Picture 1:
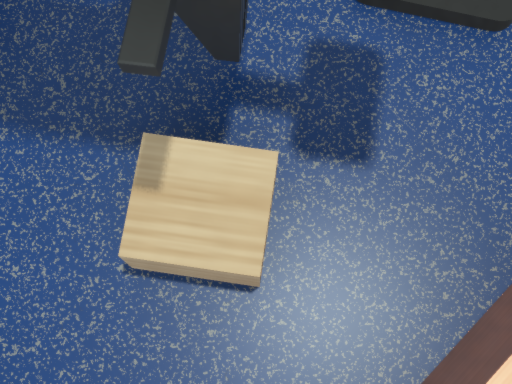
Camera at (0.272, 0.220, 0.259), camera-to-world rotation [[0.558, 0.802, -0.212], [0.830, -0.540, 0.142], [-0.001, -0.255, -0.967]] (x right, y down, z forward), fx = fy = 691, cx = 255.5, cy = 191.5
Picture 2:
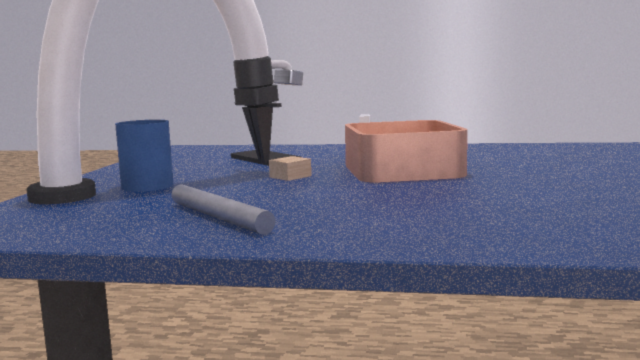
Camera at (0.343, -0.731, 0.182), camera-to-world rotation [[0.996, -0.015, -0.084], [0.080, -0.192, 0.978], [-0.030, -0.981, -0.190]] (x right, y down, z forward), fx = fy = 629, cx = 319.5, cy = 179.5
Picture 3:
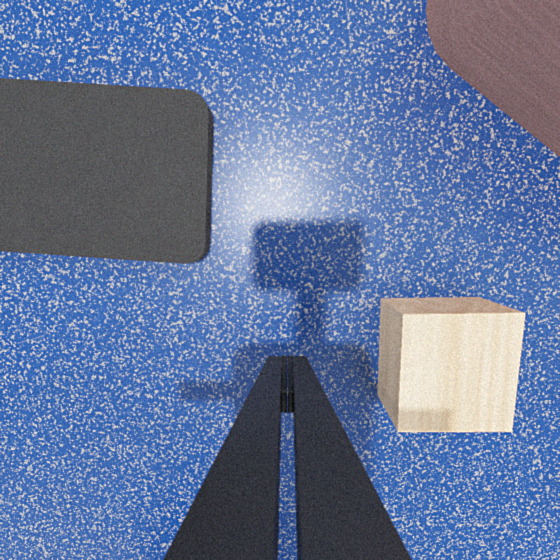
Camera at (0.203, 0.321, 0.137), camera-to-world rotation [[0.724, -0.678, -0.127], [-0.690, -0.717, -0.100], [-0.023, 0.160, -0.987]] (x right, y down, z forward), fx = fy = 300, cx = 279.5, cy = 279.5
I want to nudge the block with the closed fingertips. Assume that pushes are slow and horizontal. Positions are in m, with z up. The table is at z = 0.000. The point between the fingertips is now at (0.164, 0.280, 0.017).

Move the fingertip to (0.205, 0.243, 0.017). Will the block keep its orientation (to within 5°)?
Yes.

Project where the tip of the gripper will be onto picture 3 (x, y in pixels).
(418, 362)

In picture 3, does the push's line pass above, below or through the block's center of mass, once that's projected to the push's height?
Through it

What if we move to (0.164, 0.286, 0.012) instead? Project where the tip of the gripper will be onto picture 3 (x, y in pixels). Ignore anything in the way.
(278, 350)

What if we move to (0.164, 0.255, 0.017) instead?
(326, 404)

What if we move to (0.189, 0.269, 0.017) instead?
(349, 344)

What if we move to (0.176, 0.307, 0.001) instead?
(265, 293)
